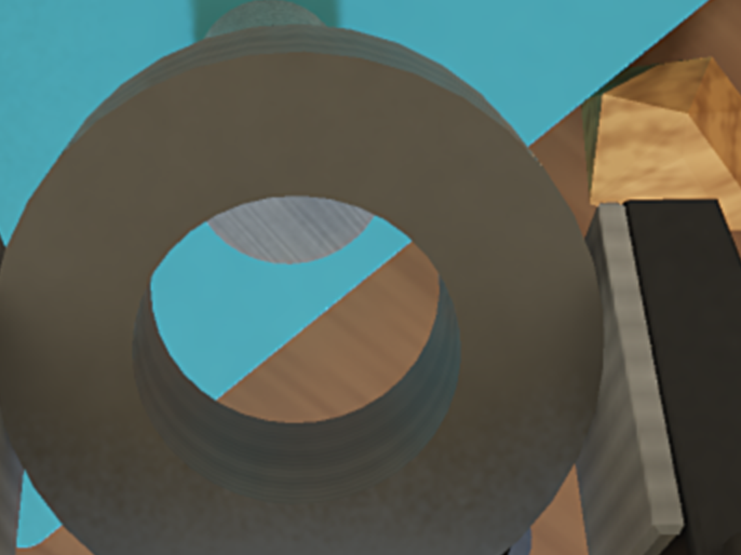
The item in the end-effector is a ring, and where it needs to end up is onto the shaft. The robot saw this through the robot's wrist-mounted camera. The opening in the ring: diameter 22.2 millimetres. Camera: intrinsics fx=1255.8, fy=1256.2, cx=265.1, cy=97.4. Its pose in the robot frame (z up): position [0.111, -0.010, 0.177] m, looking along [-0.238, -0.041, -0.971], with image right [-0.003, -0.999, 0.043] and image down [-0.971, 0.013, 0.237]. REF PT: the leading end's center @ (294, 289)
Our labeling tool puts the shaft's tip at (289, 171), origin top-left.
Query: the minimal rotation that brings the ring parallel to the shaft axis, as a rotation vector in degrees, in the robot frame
[3, -2, 0]
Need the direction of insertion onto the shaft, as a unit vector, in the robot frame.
[0.00, 0.00, -1.00]
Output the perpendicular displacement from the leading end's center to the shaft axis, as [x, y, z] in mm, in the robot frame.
[0.3, -1.5, 0.0]
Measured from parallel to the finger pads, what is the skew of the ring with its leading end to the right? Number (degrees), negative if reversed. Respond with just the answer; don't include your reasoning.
0
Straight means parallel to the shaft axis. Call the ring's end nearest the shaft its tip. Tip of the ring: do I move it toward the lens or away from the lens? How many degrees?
Toward the lens, 2°
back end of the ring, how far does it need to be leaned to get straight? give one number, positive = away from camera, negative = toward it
+2°
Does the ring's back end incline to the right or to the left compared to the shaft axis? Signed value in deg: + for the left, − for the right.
3
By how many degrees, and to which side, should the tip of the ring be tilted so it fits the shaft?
3° to the left
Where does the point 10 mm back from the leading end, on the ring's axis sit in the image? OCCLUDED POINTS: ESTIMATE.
(295, 340)
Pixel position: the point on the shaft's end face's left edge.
(192, 189)
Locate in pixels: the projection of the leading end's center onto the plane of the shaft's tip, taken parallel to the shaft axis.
(275, 173)
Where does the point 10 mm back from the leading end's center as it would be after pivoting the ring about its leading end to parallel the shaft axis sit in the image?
(304, 345)
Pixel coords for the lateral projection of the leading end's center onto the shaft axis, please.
(313, 286)
